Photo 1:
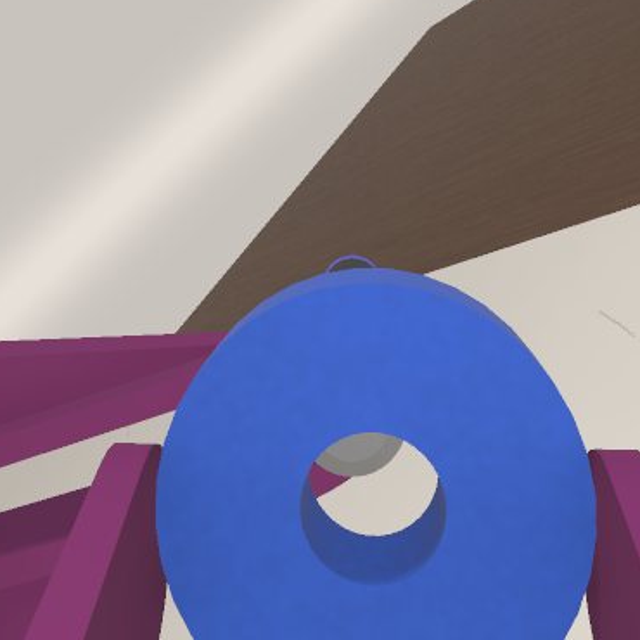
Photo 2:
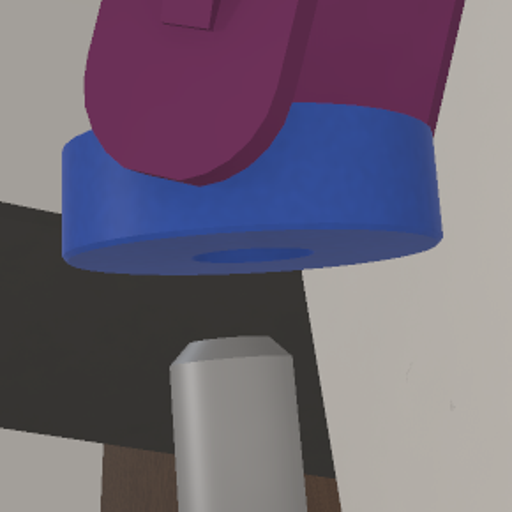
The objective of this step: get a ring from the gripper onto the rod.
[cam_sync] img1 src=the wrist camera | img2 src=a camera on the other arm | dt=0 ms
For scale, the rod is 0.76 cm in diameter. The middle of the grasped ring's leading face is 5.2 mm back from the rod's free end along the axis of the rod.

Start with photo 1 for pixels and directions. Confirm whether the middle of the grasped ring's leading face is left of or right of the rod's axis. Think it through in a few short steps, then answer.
Leading end at (373, 467), rod at (351, 422)
Gap along the axis ≈ 5.2 mm
Pushed straight on, it lands at (371, 445)
Its miss has a component of 20.0 px right
Scale that way ≈ 15.1 px/mm
Offset = 20.0 / 15.1 = 1.3 mm
Answer: right
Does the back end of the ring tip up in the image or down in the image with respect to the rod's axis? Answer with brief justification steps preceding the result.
Leading end at (373, 467)
10 mm back along its center line: (372, 530)
If it were straight, that would be at (376, 520)
The difference has a component of 9.6 px down in the image
At about 20.74 px/mm, that's 9.6 / 20.74 = 0.5 mm
Its back end leans asin(0.5 / 10) = 3° that way, so its leading end points up in the image
Answer: down
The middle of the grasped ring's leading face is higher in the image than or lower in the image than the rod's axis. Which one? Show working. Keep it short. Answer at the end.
Leading end at (373, 467), rod at (351, 422)
Gap along the axis ≈ 5.2 mm
Pushed straight on, it lands at (371, 445)
Its miss has a component of 23.6 px down in the image
Scale that way ≈ 15.88 px/mm
Offset = 23.6 / 15.88 = 1.5 mm
Answer: lower
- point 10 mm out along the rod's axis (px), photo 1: (351, 462)
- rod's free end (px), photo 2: (229, 340)
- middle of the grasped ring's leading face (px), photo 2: (252, 255)
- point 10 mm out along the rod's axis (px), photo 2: (216, 182)
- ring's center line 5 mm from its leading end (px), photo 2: (248, 178)
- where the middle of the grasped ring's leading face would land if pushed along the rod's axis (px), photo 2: (259, 338)
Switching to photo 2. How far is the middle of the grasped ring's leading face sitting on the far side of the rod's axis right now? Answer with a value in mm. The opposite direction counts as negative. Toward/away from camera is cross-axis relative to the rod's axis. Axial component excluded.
0.6
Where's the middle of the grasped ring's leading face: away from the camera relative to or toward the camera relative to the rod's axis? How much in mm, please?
0.6 mm away
